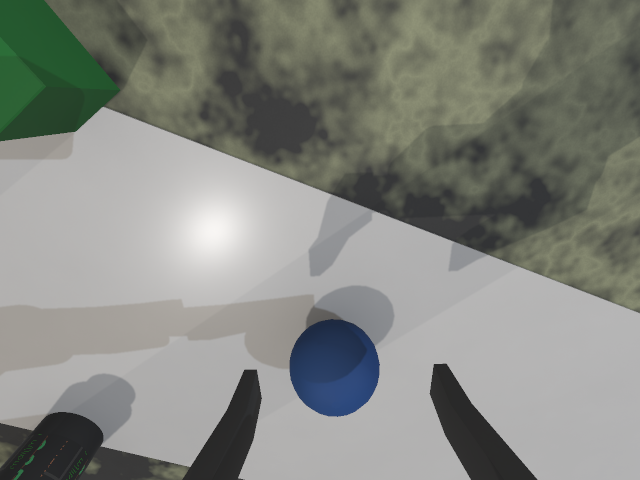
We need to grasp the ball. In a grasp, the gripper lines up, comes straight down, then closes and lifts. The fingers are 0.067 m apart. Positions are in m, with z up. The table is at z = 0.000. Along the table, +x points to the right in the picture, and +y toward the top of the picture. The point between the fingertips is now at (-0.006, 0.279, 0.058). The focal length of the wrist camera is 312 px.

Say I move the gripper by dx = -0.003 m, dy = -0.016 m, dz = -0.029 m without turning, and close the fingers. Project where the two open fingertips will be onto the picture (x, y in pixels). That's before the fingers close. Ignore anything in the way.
(267, 358) and (402, 354)

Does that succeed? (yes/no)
yes
